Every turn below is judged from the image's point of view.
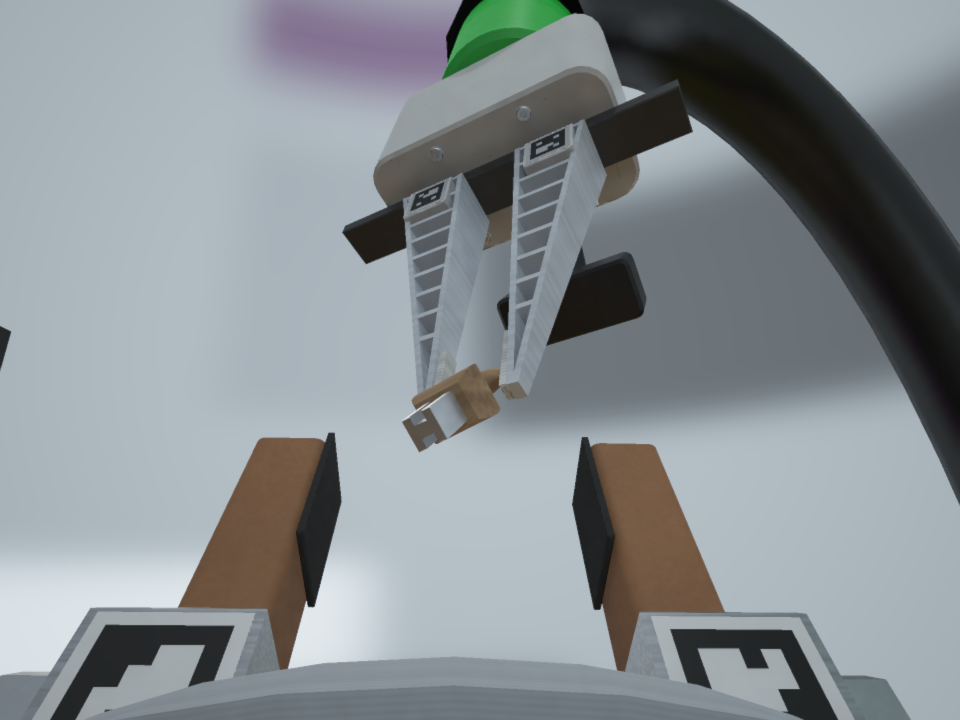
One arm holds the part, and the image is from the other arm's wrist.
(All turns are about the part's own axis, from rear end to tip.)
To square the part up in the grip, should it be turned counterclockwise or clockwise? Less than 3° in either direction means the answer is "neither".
Clockwise
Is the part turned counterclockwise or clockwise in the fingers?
Counterclockwise
